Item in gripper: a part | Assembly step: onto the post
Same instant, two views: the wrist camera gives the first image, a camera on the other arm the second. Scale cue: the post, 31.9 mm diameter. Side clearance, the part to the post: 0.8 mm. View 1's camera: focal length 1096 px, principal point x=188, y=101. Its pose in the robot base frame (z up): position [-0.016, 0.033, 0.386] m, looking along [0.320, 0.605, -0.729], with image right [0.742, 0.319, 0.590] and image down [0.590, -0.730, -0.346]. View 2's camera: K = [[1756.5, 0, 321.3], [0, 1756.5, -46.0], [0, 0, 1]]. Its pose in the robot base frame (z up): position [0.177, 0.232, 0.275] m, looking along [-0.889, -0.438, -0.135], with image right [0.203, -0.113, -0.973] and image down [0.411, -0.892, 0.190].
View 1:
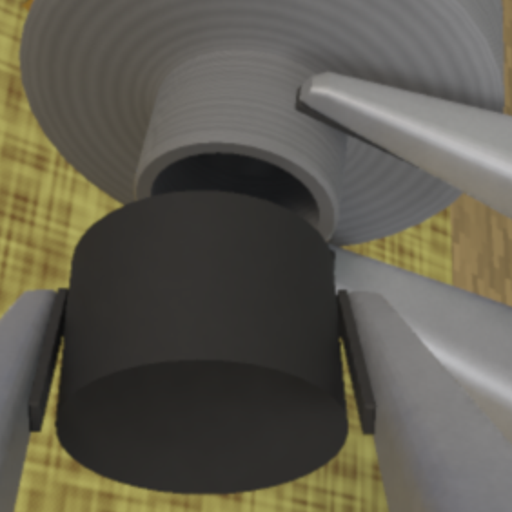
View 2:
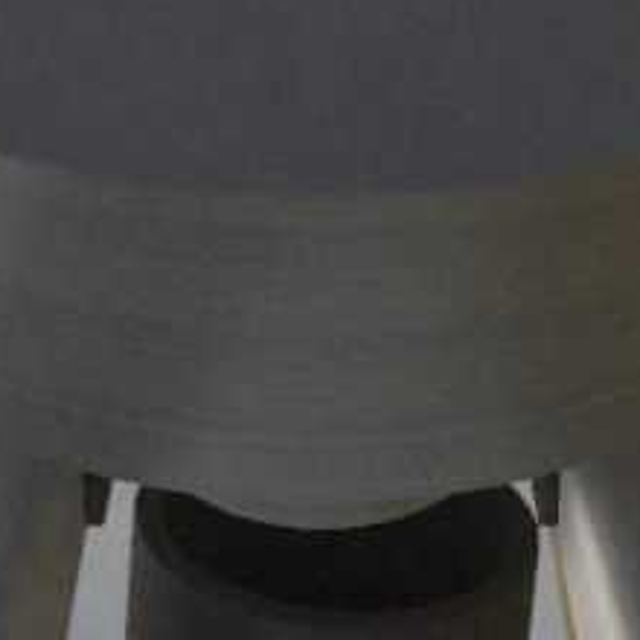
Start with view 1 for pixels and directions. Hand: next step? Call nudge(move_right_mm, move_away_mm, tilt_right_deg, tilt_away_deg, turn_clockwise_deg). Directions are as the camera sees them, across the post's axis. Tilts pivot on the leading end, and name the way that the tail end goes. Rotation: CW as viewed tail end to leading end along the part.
nudge(2.9, -0.4, -9, 1, 0)
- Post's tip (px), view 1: x=234, y=208
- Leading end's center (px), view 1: x=202, y=270
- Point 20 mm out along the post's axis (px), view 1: x=212, y=319
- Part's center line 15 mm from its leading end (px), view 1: x=201, y=361
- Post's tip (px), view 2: x=321, y=418
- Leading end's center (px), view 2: x=337, y=510
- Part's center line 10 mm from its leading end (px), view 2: x=328, y=606
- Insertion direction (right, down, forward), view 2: [0.00, -0.94, -0.34]
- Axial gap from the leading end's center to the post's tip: 12.0 mm
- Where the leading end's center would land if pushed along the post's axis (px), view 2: x=337, y=402
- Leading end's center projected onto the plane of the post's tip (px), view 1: x=215, y=206
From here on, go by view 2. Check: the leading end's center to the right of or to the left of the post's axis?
Right
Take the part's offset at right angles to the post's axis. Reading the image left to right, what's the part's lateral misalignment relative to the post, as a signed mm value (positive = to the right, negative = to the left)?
+1.4 mm
